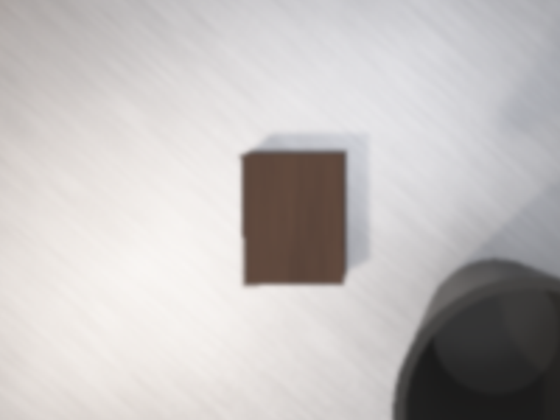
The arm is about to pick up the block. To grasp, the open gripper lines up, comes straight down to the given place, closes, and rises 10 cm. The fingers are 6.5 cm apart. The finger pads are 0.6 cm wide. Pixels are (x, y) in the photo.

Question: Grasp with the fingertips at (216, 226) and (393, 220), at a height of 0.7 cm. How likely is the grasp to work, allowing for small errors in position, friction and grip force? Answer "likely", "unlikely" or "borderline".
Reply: likely
